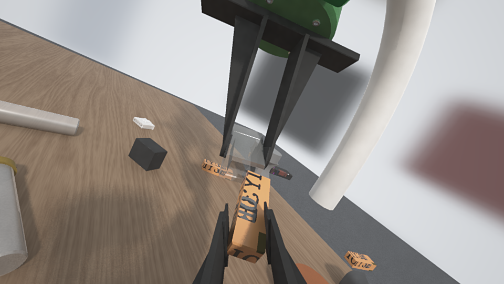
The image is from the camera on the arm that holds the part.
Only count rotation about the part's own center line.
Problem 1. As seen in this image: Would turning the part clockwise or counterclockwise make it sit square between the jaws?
Counterclockwise
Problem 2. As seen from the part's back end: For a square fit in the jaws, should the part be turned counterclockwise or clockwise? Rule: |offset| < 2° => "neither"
Counterclockwise
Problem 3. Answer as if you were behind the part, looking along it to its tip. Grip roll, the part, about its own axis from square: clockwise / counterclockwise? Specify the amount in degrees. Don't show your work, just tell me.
22° clockwise
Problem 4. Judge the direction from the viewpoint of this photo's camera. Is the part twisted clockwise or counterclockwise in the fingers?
Clockwise
